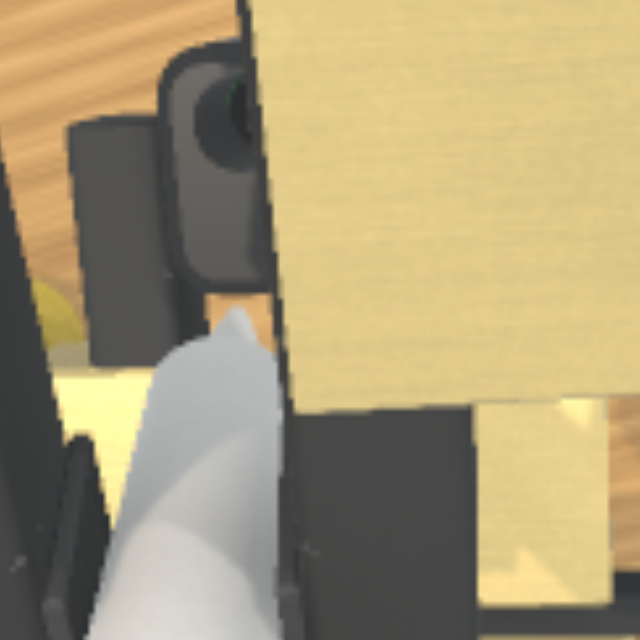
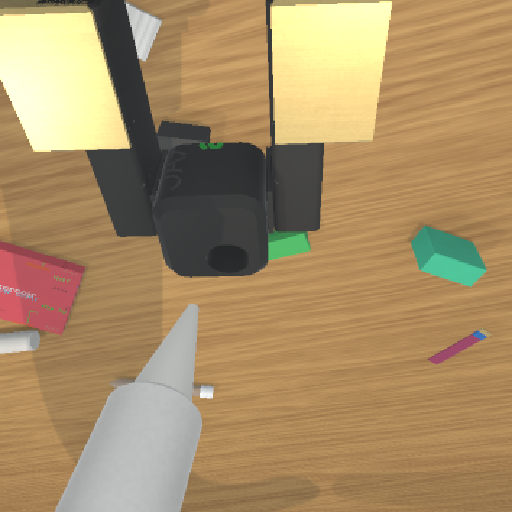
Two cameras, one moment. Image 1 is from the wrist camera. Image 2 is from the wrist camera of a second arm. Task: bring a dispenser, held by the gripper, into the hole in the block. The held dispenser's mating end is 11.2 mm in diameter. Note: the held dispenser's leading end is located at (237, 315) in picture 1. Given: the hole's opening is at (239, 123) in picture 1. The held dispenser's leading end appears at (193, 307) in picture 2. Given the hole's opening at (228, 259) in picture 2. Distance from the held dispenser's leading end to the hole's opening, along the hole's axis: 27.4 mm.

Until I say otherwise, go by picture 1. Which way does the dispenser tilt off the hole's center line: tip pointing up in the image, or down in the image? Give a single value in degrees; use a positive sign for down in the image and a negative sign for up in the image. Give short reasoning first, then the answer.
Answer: Tip at (237, 315)
50 mm back along its center line: (203, 543)
If it were straight, that would be at (117, 435)
The difference has a component of 110.0 px down in the image
At about 11.32 px/mm, that's 110.0 / 11.32 = 9.7 mm
Its rear end leans asin(9.7 / 50) = 11° that way, so its tip points up in the image
So: -11
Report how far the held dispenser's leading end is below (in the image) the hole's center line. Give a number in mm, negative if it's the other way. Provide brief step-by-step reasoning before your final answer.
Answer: Tip at (237, 315), hole at (239, 123)
Gap along the axis ≈ 27.4 mm
Pushed straight in, it lands at (281, 272)
Its miss has a component of 147.9 px down in the image
Scale that way ≈ 8.15 px/mm
Offset = 147.9 / 8.15 = 18.1 mm
So: +18.1
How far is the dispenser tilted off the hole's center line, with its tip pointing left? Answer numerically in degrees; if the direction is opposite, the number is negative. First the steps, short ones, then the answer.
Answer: Tip at (237, 315)
50 mm back along its center line: (203, 543)
If it were straight, that would be at (117, 435)
The difference has a component of 77.7 px right
At about 11.57 px/mm, that's 77.7 / 11.57 = 6.7 mm
Its rear end leans asin(6.7 / 50) = 8° that way, so its tip points left
So: +8
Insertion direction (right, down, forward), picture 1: [0.13, -0.33, 0.94]
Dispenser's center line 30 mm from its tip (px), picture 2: (139, 457)
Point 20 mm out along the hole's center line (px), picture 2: (223, 325)
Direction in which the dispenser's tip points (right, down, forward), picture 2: [0.12, -0.48, 0.87]
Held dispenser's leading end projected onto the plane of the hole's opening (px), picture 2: (206, 211)
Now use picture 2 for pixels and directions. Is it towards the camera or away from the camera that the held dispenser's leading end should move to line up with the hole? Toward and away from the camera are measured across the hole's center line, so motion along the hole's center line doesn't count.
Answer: Away
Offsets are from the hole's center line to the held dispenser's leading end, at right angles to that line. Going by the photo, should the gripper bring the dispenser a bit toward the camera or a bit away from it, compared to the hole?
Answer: A bit away from the camera, 17.5 mm.
